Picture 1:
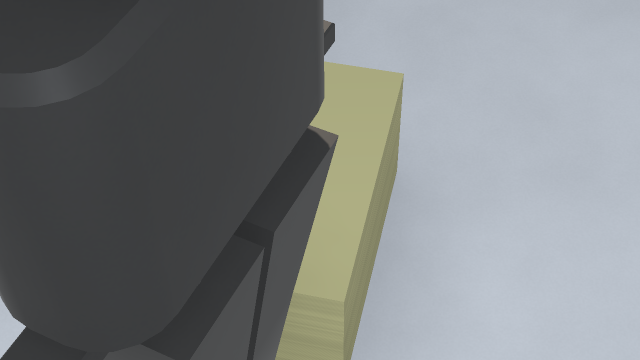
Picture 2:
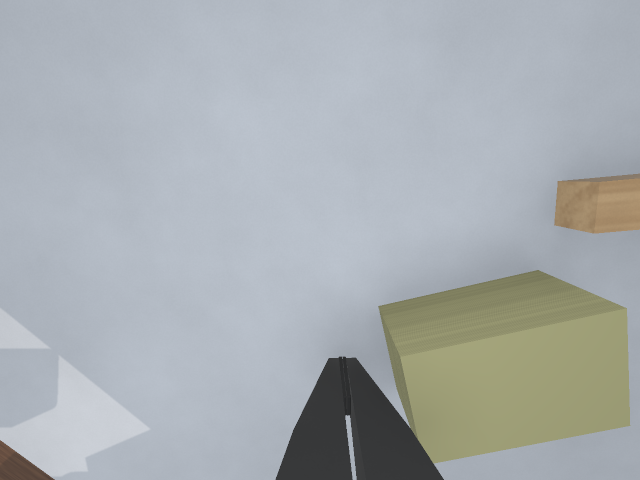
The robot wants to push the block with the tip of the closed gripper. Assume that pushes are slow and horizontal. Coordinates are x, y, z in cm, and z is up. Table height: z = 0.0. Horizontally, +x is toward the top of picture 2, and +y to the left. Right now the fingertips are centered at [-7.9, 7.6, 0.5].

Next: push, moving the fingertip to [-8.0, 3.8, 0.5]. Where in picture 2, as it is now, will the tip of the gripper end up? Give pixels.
[411, 367]

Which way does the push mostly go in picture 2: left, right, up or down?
right

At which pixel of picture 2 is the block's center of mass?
[486, 357]

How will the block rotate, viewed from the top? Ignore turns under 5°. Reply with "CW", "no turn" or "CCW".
CCW

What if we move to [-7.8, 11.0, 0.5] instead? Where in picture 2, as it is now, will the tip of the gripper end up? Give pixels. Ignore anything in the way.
[281, 362]

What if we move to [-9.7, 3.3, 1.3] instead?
[424, 404]

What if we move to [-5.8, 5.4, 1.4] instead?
[387, 338]

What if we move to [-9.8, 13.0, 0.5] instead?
[246, 394]
